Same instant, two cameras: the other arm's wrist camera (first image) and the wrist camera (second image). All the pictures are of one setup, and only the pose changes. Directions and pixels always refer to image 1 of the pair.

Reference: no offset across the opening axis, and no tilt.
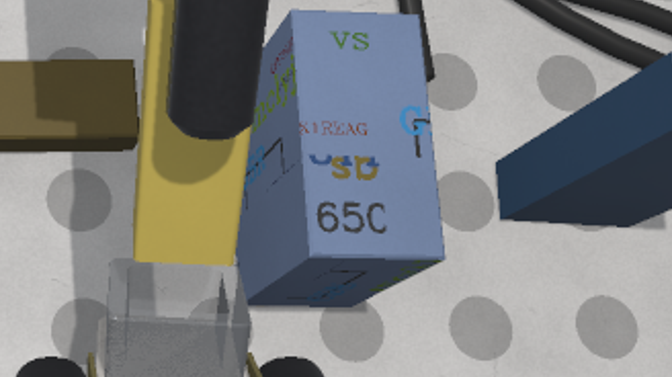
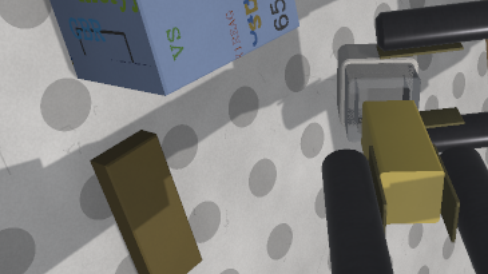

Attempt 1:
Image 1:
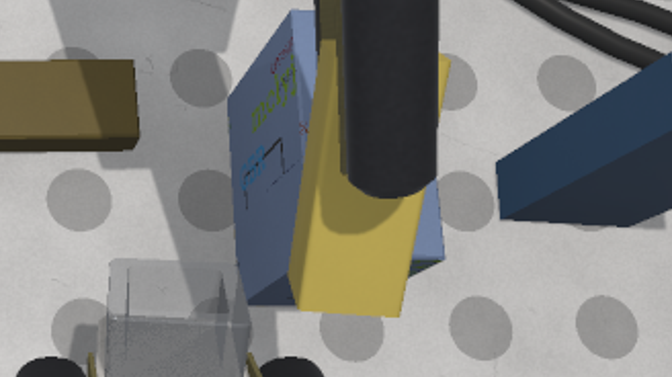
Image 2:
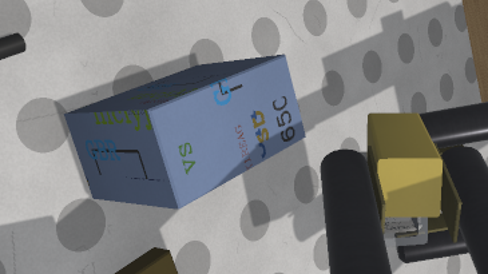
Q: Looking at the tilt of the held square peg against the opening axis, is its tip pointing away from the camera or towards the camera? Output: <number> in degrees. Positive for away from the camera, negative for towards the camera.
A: -3.7
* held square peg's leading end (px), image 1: (341, 294)

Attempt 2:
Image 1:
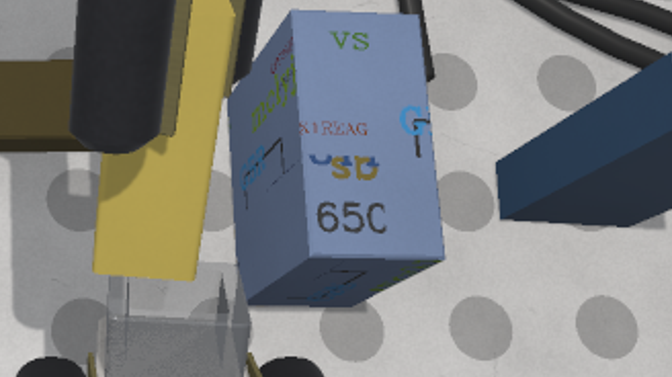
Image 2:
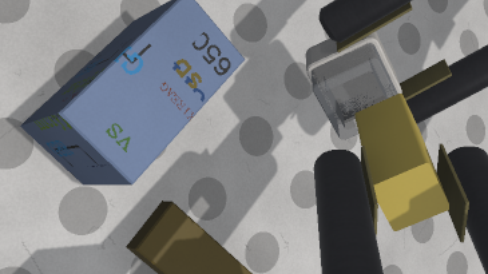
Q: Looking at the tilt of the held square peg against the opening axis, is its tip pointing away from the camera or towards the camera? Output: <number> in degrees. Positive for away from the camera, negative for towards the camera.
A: 1.4
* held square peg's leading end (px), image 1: (142, 254)

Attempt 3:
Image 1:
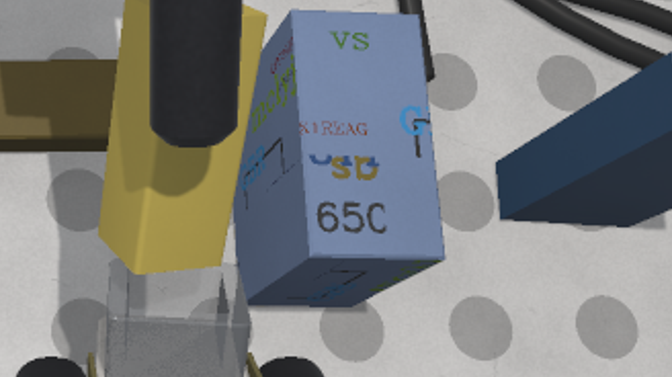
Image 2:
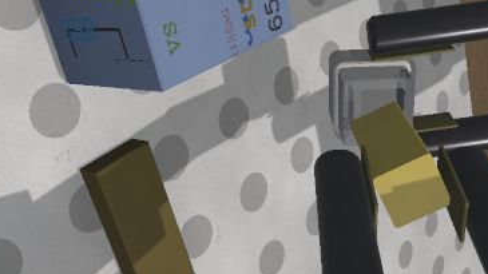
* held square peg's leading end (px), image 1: (158, 249)

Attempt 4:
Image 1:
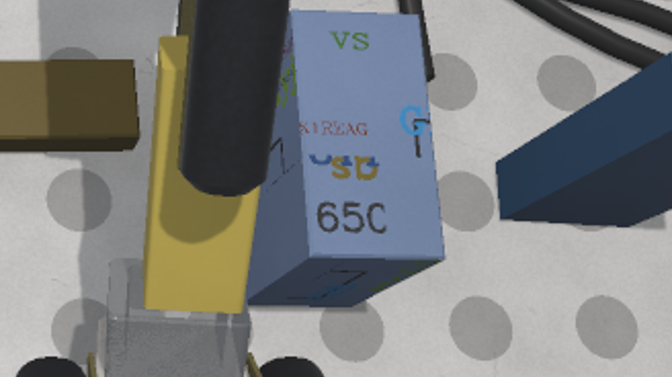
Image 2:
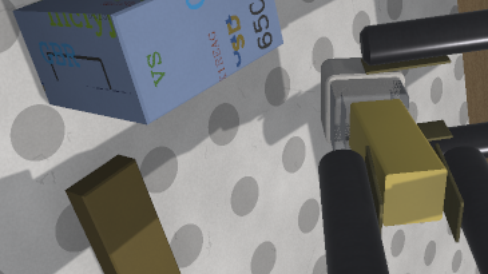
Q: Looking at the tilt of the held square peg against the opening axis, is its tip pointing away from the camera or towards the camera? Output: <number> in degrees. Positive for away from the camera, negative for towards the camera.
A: 3.9
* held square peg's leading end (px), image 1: (190, 286)
